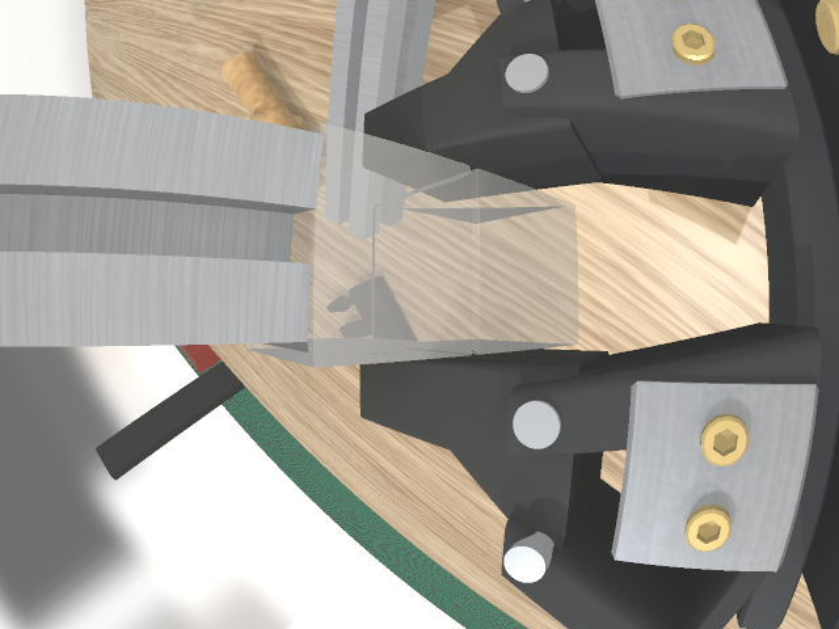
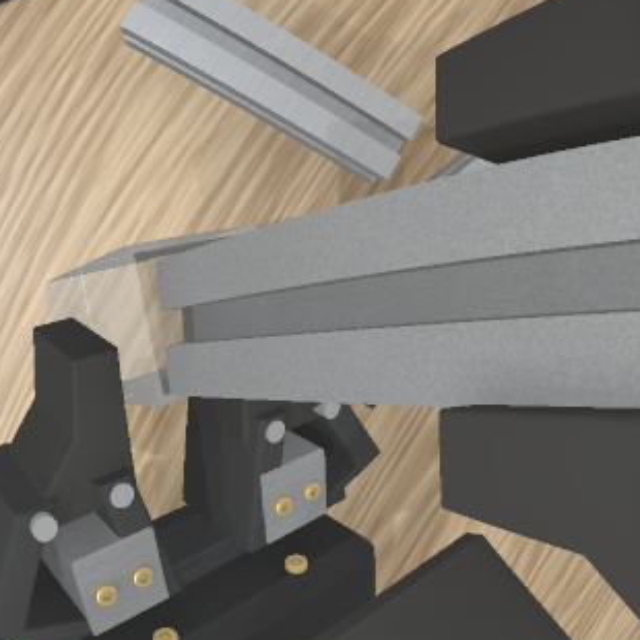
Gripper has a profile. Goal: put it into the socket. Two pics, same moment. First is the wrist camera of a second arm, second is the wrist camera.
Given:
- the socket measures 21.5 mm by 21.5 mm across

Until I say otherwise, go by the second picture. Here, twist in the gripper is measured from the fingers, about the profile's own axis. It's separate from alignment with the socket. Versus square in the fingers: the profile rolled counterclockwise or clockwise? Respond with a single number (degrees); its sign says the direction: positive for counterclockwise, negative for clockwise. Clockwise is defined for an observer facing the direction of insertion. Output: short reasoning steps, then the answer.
Across its tip, its midline runs from (211, 258) to (225, 384)
Square in the fingers, that would run from (218, 258) to (218, 385)
So it's rolled about 7° counterclockwise
Answer: 7
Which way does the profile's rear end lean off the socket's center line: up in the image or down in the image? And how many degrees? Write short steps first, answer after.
Tip at (217, 321)
50 mm back along its center line: (463, 292)
If it were straight, that would be at (463, 292)
The difference has a component of 0.0 px up in the image
At about 9.63 px/mm, that's 0.0 / 9.63 = 0.0 mm
Its rear end leans asin(0.0 / 50) = 0° that way
Answer: 0°
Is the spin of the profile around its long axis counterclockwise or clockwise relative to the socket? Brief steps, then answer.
Across its tip, its midline runs from (211, 258) to (225, 384)
Matched to the socket, that would run from (205, 258) to (231, 382)
So it's rolled about 7° clockwise
Answer: clockwise
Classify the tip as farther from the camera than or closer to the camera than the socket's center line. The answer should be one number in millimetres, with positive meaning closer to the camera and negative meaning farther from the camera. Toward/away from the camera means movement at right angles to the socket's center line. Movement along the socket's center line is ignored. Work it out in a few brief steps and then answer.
The second picture: tip at (217, 321), socket at (207, 309)
The first picture: tip at (277, 240), socket at (272, 254)
Let g be the gap along the axis, d the offset away from the second picture's camera, and s the offset downward in the second picture
s ≈ 2.0 mm
In the second picture it looks 1.4 mm out along the axis: 0.49 g + 0.87 d - 0.02 s = 1.4
In the first picture it looks -0.5 mm out along the axis: 0.95 g + 0.02 d - 0.32 s = -0.5
Solving: g = 0.1 mm, d = 1.6 mm
Answer: -1.6
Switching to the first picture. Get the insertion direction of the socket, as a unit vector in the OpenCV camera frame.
[0.78, 0.00, 0.63]
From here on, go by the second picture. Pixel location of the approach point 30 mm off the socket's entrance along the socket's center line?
(325, 291)
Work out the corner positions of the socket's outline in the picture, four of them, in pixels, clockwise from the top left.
(133, 253), (249, 232), (274, 359), (164, 395)
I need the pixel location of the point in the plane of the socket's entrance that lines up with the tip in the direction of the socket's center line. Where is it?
(217, 321)
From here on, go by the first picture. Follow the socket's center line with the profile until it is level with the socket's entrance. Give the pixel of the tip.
(279, 240)
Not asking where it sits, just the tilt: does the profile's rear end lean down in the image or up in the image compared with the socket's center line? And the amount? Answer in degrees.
0°
